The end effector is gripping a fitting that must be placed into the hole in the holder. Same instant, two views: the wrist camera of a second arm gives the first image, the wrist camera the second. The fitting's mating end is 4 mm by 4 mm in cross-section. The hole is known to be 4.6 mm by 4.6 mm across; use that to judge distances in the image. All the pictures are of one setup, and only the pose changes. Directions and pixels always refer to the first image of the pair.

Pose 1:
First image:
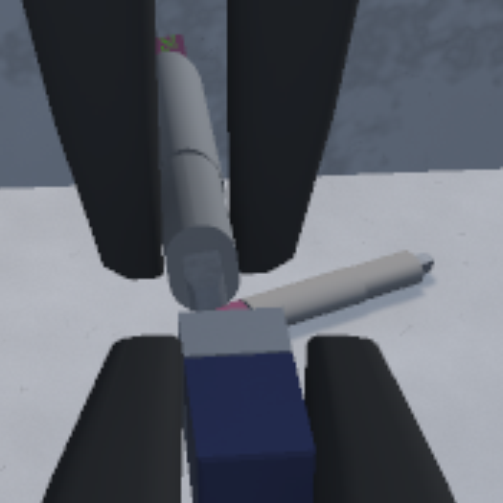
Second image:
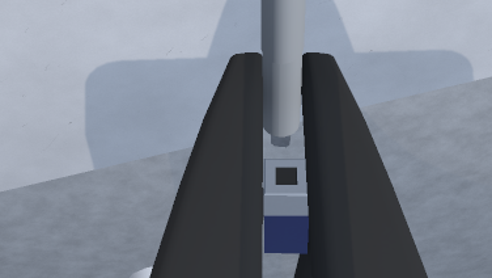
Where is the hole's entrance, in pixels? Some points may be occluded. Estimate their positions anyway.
[229, 351]

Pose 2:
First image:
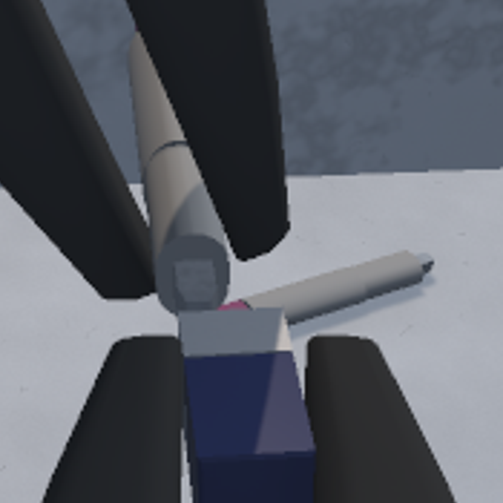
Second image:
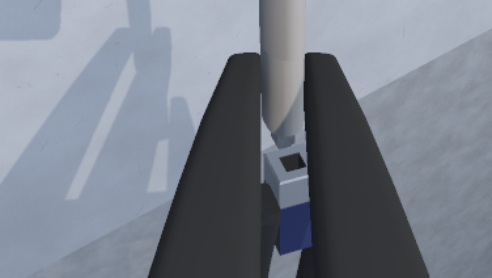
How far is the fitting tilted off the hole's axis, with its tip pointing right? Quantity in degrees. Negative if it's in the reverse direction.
0
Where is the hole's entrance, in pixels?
[229, 351]

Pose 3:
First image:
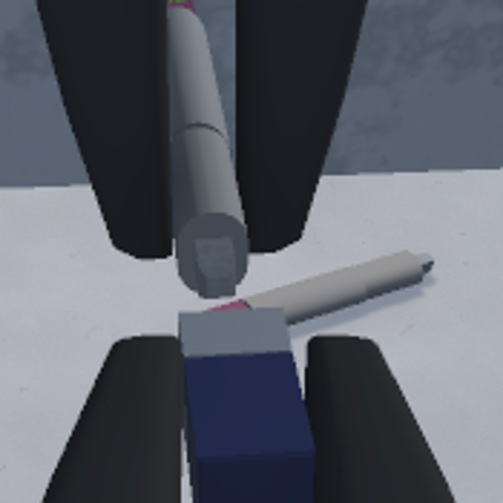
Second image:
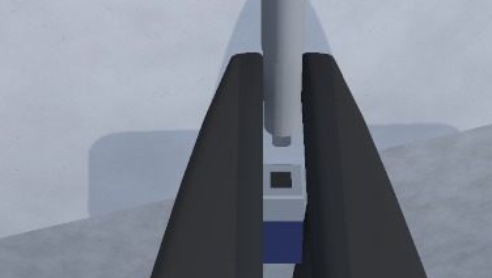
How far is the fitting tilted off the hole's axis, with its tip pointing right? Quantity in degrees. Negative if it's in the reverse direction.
0
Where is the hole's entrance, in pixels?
[229, 351]

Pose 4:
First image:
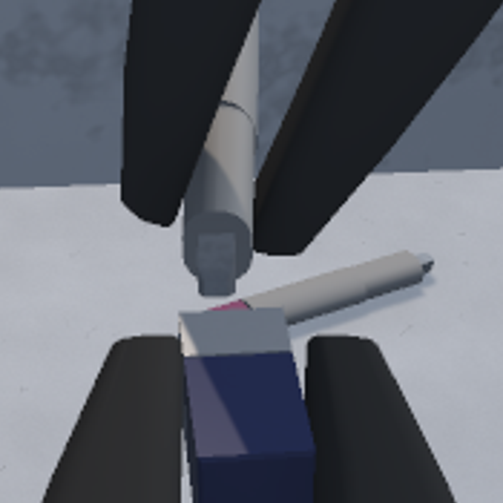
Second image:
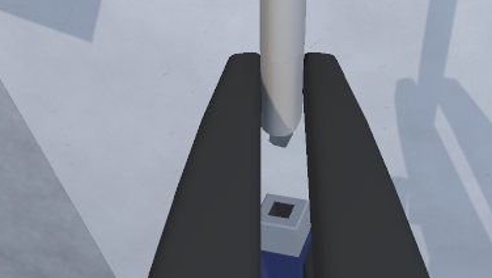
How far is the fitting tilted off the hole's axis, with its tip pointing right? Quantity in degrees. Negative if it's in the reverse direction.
-8
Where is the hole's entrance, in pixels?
[229, 351]

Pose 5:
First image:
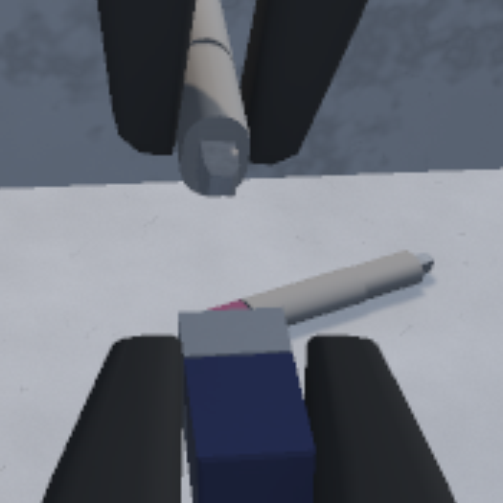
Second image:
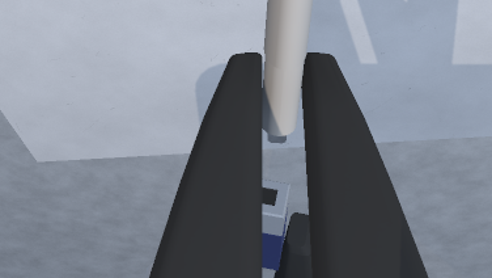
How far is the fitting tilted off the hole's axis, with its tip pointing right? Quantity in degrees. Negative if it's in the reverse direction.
0
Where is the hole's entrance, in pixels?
[229, 351]
